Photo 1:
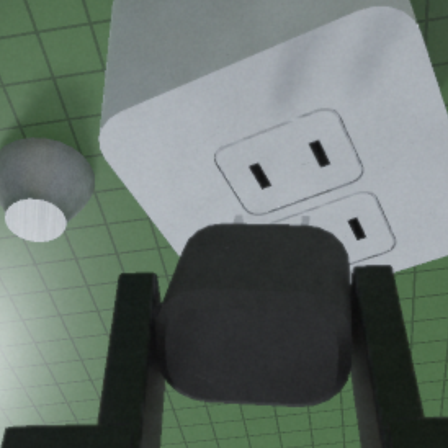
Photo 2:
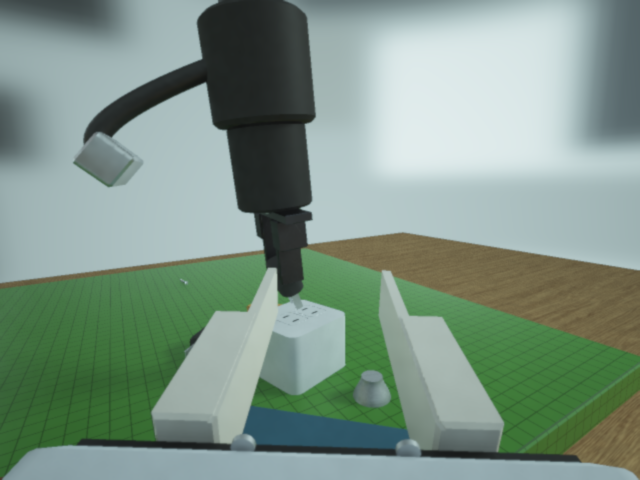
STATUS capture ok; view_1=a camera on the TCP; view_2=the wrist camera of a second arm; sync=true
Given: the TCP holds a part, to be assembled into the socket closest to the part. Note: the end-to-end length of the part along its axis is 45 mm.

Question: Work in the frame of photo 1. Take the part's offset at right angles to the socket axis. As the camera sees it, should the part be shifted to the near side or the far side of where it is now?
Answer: the near side
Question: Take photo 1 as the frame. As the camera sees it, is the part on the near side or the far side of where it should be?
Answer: the far side
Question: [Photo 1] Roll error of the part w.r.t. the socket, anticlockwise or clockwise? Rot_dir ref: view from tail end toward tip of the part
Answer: Clockwise
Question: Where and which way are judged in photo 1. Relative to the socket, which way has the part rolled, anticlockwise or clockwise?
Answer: Clockwise
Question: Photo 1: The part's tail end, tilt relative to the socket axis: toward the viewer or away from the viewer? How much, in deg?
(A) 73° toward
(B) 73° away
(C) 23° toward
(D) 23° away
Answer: C
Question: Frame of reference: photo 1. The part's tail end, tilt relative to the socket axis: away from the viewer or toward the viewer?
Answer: Toward
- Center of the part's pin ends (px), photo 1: (272, 229)
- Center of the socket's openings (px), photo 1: (289, 165)
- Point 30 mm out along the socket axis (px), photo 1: (305, 278)
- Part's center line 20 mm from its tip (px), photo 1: (264, 277)
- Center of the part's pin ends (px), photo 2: (297, 304)
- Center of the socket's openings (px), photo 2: (290, 318)
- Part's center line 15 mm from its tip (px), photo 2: (291, 291)
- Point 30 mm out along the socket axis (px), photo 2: (289, 285)
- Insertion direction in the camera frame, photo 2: [0.02, 0.99, 0.17]
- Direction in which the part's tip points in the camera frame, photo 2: [0.29, 0.85, 0.44]
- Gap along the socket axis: 13.0 mm
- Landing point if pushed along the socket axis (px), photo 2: (297, 319)
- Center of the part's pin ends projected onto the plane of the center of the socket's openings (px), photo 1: (267, 184)
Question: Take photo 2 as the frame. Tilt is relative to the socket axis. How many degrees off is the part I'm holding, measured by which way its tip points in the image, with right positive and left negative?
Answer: 17°
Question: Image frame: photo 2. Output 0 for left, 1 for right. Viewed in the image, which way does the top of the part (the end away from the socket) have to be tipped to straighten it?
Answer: 1
